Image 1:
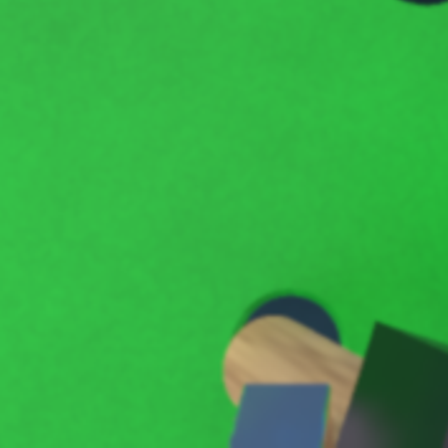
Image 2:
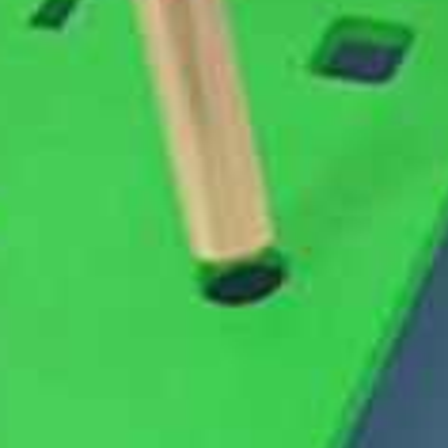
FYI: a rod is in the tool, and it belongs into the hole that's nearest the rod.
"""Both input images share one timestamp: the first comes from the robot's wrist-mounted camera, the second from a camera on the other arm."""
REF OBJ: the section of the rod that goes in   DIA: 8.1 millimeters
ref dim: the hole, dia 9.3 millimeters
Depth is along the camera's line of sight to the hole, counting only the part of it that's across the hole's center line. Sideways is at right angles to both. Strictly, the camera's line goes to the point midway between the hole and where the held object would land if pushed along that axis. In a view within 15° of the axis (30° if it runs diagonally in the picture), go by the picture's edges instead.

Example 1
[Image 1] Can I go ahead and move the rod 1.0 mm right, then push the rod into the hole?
Not yet. Swing the rod's rear end 20° left and 3° down in the image, pivoting on its tip. Then make that move, and push it straight in.
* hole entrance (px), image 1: (288, 351)
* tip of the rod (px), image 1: (270, 366)
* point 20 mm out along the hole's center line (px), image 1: (259, 406)
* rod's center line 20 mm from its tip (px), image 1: (332, 408)
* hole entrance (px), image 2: (241, 269)
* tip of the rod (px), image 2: (232, 240)
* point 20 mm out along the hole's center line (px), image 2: (204, 134)
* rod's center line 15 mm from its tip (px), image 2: (202, 108)
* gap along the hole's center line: 5.5 mm
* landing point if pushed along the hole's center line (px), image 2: (242, 276)
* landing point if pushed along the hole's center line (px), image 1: (278, 352)
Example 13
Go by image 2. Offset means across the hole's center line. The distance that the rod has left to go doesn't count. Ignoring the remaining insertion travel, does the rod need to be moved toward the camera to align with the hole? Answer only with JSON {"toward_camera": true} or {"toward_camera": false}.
{"toward_camera": false}
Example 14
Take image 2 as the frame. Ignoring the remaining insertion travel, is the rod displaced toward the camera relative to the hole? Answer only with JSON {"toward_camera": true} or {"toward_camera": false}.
{"toward_camera": true}
